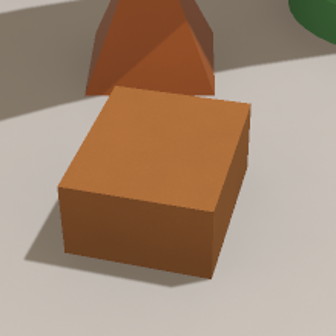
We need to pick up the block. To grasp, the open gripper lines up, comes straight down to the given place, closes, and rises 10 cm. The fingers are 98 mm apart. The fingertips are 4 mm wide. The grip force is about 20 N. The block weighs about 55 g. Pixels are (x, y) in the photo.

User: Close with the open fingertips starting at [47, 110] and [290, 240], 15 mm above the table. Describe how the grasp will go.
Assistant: It's held firmly, and lifts cleanly.
